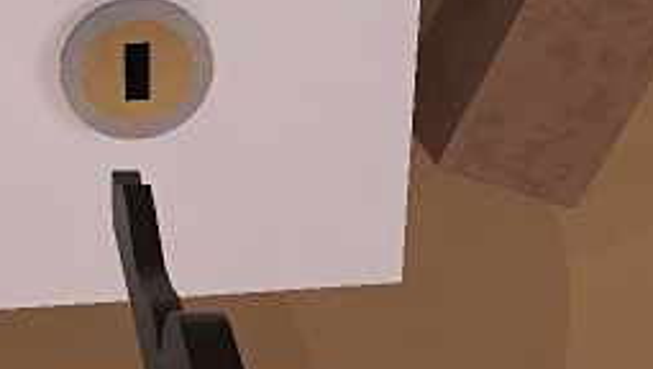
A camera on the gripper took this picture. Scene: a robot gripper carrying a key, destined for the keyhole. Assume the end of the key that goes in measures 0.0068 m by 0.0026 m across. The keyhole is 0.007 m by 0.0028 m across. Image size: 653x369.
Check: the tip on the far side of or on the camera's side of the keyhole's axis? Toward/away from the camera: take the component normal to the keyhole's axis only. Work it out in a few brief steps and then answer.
Tip at [124, 179], keyhole at [137, 71]
Gap along the axis ≈ 26.1 mm
Pushed straight in, it lands at [96, 69]
Its miss has a component of 13.2 px towards the camera
Scale that way ≈ 8.06 px/mm
Offset = 13.2 / 8.06 = 1.6 mm
=> Camera's side

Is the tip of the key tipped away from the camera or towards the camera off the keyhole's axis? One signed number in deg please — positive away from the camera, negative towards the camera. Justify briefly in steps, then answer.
If it were straight, the key would be seen about 29° from end-on
It's seen about 32° from end-on
Its back end leans 32 - 29 = 3° away from the camera, so its tip points towards the camera
=> -3

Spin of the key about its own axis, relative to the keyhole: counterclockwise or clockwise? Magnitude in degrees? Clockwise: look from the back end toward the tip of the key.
Clockwise, 5°
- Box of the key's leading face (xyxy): [110, 170, 138, 188]
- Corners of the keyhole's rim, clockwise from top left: [123, 44], [149, 42], [150, 99], [125, 100]
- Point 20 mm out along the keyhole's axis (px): [163, 152]
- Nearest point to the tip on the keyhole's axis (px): [172, 181]
